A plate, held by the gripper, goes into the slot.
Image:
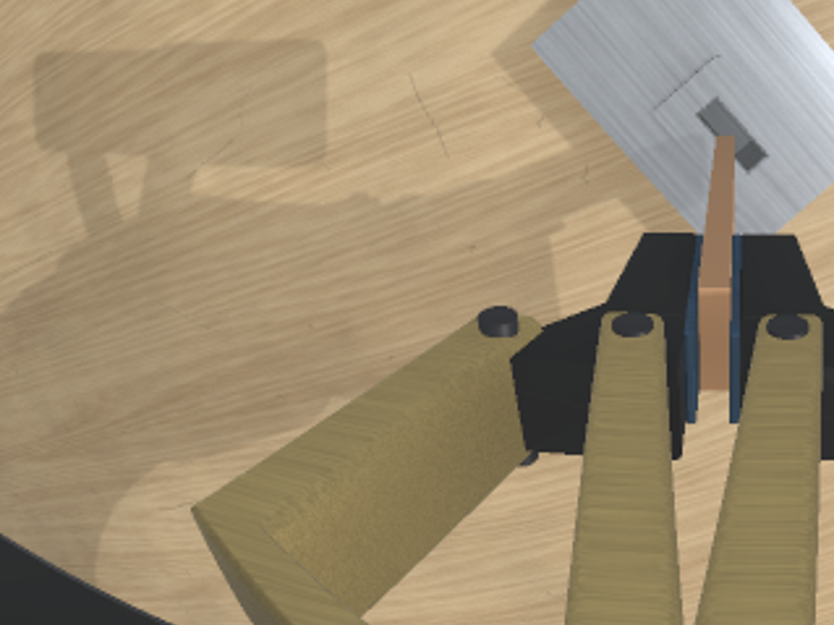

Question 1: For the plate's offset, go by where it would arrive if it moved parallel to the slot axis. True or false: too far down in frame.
True
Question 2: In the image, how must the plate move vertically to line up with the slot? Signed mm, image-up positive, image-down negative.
+6 mm
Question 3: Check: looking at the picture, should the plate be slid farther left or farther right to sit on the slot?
Farther right
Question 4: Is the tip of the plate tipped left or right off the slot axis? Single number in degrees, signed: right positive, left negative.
6
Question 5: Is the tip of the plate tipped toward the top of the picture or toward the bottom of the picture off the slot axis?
up
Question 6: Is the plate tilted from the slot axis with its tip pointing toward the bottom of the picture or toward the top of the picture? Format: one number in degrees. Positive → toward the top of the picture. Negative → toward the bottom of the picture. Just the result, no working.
8
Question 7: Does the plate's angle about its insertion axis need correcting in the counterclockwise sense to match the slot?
Yes.
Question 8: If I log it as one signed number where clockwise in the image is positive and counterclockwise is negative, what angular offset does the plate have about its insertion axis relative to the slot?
41°
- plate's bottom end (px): (725, 172)
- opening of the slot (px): (732, 135)
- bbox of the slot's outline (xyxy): [697, 98, 766, 172]
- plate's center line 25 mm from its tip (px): (722, 216)
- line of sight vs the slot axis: 9°
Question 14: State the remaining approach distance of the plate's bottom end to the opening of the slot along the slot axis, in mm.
Unclear from nearly end-on: about 4 to 21 mm. A side view would help.
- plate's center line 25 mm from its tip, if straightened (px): (737, 197)
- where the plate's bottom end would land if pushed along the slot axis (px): (721, 164)
